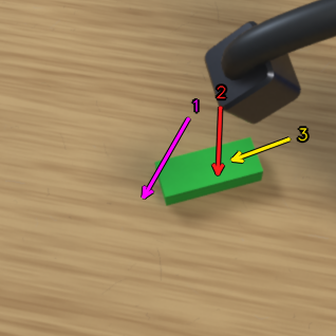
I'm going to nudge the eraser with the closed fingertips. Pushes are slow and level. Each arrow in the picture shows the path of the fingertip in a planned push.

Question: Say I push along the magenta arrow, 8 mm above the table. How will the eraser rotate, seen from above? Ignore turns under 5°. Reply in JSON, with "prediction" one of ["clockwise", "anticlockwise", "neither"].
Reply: {"prediction": "anticlockwise"}
